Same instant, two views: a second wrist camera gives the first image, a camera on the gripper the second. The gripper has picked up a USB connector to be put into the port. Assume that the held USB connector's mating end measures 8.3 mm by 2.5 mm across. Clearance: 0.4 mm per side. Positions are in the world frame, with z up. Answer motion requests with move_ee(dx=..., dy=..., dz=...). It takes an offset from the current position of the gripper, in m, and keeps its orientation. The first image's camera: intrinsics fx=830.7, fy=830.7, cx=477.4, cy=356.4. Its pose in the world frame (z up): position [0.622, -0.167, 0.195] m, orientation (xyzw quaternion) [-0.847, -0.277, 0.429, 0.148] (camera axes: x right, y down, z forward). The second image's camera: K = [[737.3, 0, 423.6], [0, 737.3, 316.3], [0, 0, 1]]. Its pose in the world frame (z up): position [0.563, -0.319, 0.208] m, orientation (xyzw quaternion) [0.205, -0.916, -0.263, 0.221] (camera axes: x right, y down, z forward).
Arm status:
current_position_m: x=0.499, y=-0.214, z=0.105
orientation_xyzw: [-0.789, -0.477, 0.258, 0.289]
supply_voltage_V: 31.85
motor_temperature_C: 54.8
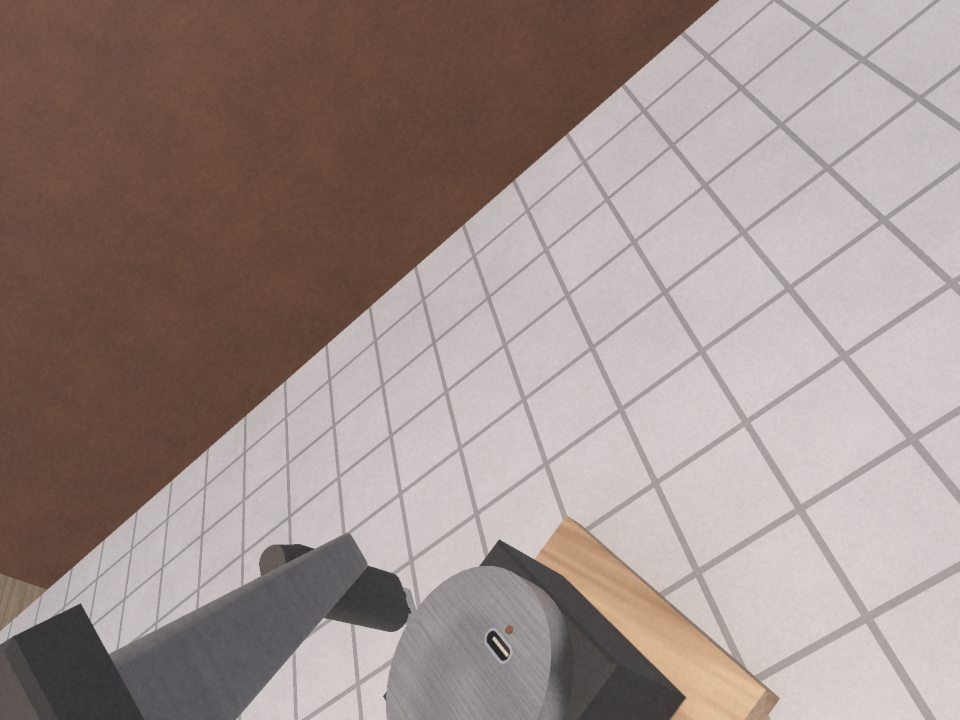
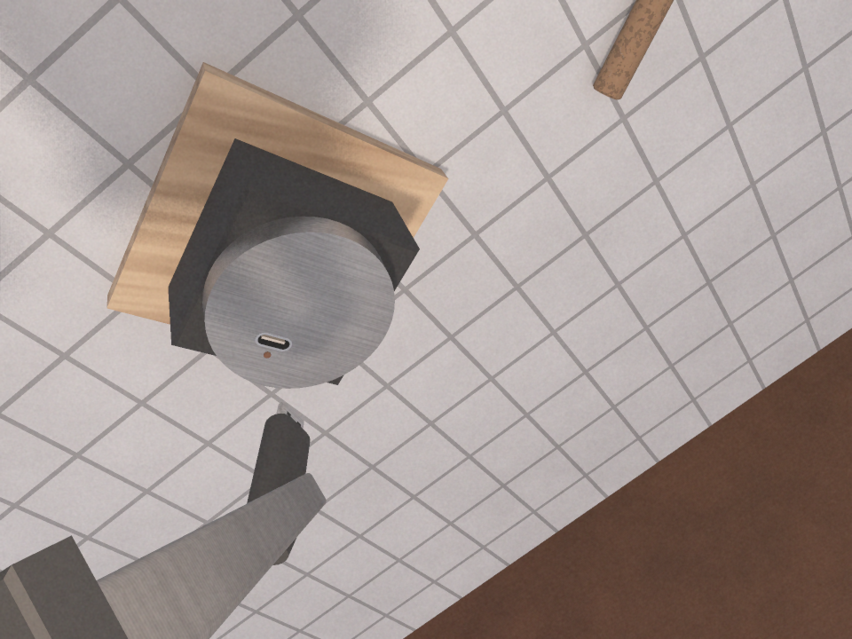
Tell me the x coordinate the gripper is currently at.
0.499 m

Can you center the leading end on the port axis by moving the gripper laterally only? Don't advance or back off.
move_ee(dx=0.000, dy=0.000, dz=0.000)
